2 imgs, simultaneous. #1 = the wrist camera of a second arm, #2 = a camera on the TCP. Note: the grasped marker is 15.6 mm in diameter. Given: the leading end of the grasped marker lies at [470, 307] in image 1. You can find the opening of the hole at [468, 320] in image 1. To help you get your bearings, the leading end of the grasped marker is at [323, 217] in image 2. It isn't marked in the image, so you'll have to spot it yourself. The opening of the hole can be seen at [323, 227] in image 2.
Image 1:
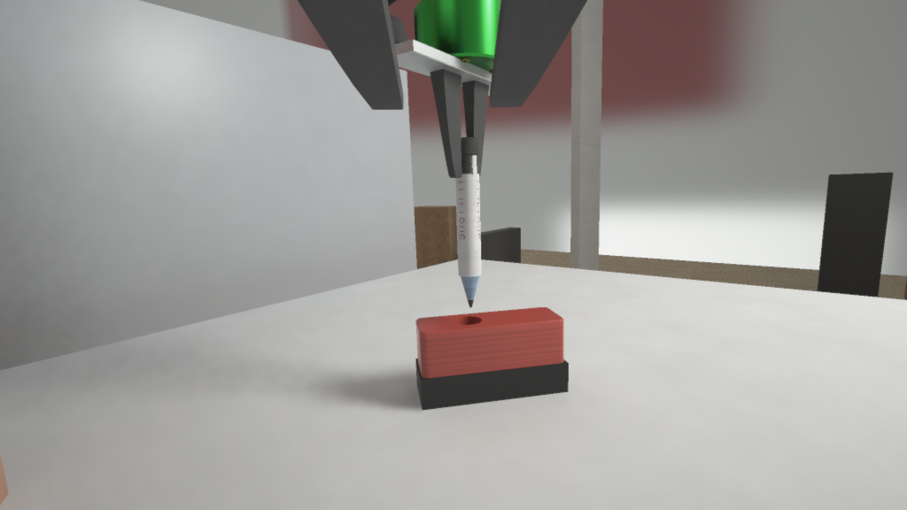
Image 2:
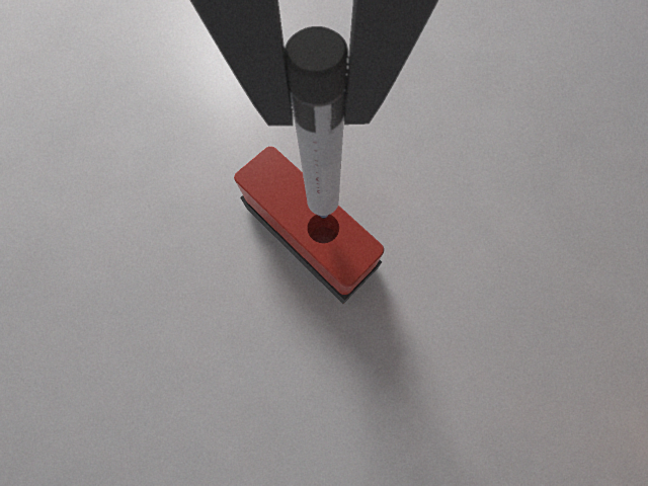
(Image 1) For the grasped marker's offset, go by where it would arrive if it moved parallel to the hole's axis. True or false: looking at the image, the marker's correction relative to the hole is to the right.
False

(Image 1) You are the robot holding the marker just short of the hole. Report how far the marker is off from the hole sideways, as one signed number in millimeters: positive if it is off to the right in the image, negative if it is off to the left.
+2 mm

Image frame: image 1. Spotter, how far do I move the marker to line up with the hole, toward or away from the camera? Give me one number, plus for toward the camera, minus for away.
-2 mm

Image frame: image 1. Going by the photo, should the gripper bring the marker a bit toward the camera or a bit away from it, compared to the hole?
A bit away from the camera, 2 mm.

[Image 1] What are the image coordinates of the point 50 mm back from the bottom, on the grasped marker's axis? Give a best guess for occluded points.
[468, 234]

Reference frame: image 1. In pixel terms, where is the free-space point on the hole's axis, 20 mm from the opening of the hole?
[467, 292]

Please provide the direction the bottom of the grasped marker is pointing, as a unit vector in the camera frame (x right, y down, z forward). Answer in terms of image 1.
[0.03, 0.99, 0.15]

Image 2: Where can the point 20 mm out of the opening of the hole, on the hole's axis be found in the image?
[322, 215]

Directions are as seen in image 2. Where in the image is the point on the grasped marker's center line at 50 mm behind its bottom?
[321, 173]

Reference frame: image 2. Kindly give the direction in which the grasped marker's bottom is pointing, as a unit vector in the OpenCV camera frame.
[0.02, 0.29, 0.96]

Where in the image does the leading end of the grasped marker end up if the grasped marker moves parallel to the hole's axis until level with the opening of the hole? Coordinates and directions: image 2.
[323, 223]

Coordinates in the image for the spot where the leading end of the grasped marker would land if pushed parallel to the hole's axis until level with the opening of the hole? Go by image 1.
[471, 321]
